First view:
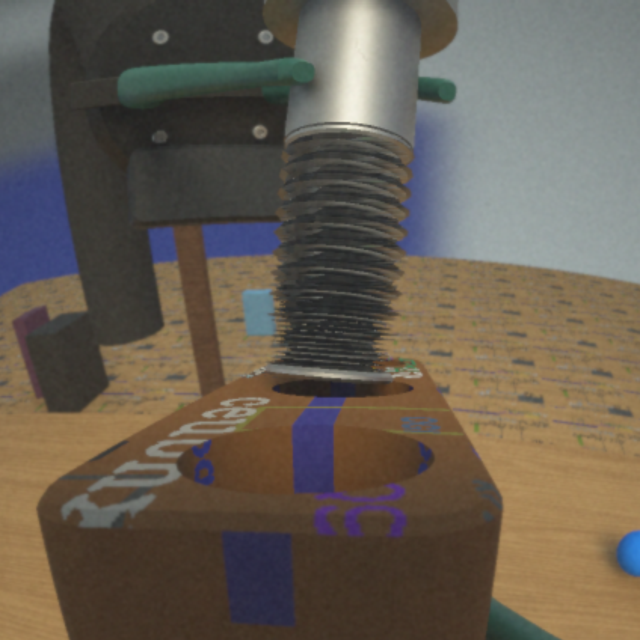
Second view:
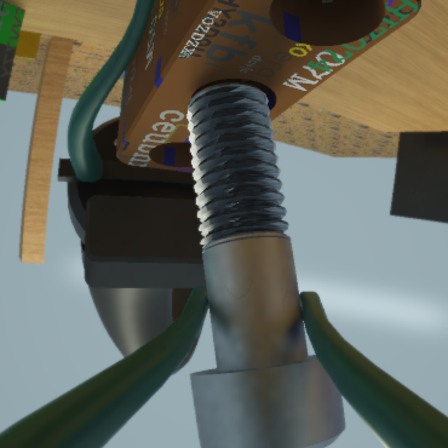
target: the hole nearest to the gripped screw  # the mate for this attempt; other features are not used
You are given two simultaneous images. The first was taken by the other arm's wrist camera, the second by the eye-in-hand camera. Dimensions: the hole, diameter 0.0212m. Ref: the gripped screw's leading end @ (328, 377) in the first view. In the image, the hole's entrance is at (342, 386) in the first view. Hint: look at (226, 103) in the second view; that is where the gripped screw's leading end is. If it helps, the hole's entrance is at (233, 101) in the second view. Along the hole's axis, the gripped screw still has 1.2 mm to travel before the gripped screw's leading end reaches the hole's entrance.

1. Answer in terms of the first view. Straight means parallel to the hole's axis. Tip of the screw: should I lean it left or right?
Right.
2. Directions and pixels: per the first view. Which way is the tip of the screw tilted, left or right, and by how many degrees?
Left, 5 degrees
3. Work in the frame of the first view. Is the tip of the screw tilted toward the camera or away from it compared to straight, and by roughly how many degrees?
Toward the camera, 4°
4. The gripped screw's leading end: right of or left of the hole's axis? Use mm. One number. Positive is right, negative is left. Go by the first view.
-2.1
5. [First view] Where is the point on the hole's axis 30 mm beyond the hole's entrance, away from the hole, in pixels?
(340, 189)
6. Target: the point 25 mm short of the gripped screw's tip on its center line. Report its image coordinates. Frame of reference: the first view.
(342, 217)
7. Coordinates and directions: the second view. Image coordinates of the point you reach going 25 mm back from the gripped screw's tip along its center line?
(239, 197)
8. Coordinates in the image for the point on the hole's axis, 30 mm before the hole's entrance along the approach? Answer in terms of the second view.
(234, 217)
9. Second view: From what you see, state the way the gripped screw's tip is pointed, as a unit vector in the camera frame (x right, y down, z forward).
[-0.14, -0.98, 0.15]
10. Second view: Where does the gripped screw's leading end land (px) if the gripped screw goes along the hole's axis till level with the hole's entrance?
(226, 98)
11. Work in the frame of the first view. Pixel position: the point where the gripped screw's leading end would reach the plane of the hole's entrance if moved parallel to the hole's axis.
(328, 385)
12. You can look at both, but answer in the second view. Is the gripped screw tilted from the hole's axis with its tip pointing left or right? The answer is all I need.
Left
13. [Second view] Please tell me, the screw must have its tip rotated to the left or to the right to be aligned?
To the right.
